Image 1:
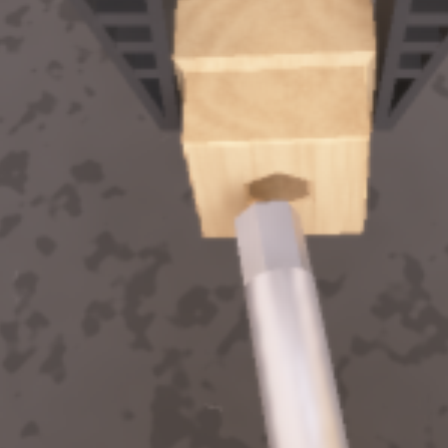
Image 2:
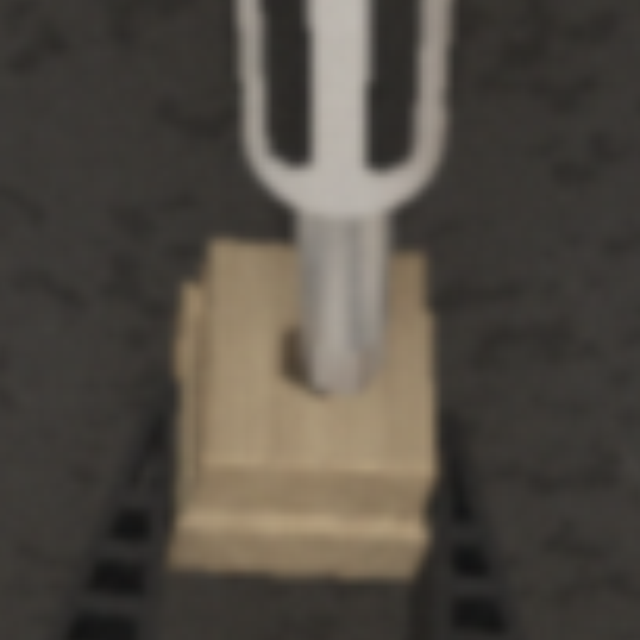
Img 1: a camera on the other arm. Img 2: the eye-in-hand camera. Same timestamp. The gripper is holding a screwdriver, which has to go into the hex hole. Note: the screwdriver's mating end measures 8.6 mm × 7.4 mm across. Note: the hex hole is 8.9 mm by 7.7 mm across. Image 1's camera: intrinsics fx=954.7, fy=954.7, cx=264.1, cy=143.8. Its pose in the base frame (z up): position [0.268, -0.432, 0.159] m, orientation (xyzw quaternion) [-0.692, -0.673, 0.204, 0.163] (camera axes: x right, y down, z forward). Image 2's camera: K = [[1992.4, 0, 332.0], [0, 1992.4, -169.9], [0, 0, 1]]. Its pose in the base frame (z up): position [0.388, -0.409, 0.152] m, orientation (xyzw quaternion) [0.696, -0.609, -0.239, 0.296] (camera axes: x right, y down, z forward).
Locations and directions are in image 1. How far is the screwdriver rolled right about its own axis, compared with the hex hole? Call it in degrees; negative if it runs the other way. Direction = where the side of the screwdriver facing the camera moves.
-19

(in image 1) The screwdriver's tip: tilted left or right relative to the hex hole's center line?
left

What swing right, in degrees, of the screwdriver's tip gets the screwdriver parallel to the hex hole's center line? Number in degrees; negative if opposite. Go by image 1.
+8

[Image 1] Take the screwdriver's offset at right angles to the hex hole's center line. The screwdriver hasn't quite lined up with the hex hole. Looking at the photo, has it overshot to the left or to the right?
It has overshot to the left.

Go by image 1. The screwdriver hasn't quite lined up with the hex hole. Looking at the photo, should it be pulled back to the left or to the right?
It should be pulled back to the right.

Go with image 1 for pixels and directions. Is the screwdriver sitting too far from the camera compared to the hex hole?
No
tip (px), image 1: [266, 214]
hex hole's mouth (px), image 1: [279, 193]
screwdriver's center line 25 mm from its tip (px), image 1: [300, 404]
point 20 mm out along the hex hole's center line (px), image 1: [282, 335]
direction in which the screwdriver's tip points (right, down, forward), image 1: [-0.15, -0.82, 0.56]
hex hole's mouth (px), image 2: [319, 351]
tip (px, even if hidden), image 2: [343, 360]
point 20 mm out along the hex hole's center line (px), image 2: [349, 251]
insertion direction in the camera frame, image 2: [-0.14, 0.66, 0.73]
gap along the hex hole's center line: 5.0 mm
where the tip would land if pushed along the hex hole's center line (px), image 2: [335, 384]
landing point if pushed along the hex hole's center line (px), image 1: [266, 180]

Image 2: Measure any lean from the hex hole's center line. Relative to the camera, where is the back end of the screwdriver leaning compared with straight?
Toward the camera

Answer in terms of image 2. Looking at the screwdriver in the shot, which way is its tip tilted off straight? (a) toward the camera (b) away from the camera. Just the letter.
b
